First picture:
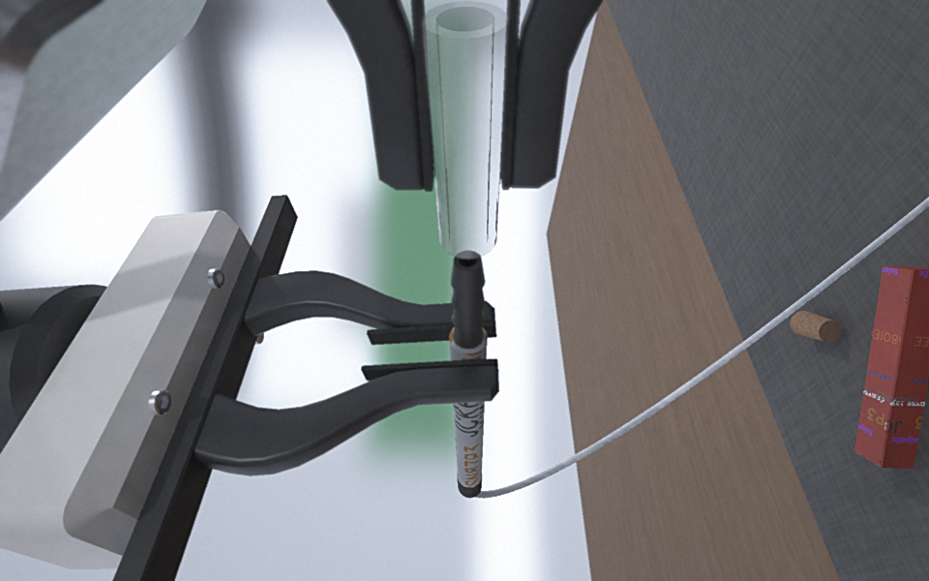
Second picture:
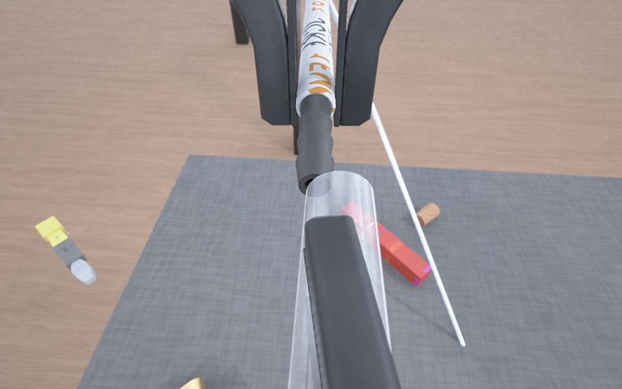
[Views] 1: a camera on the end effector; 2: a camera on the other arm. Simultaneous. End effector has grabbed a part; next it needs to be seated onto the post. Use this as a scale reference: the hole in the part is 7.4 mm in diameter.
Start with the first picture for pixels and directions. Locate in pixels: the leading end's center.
(468, 238)

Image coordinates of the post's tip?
(467, 260)

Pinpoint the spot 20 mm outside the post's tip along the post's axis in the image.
(467, 171)

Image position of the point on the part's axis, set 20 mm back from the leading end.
(467, 149)

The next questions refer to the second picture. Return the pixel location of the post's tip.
(314, 185)

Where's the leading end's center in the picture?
(339, 194)

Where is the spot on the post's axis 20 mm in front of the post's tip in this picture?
(313, 298)

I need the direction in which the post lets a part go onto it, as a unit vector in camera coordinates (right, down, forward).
[0.02, -0.72, 0.69]

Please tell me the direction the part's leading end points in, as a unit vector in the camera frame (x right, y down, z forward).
[0.06, -0.71, 0.70]

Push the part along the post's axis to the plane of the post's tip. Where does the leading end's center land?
(338, 186)

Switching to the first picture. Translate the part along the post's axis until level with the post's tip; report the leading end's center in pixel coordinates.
(468, 245)

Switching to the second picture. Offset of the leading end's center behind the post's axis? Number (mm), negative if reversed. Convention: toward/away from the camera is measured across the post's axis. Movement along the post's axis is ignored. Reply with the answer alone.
0.4

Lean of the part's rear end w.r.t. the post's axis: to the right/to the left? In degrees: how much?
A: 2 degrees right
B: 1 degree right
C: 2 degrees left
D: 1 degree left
C

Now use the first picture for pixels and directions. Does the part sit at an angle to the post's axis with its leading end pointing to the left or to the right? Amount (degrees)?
0 degrees

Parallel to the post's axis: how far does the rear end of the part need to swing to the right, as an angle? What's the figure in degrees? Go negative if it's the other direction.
0

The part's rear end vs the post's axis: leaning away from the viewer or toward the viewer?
Toward

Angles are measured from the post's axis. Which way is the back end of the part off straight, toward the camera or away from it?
Toward the camera, by 2°.
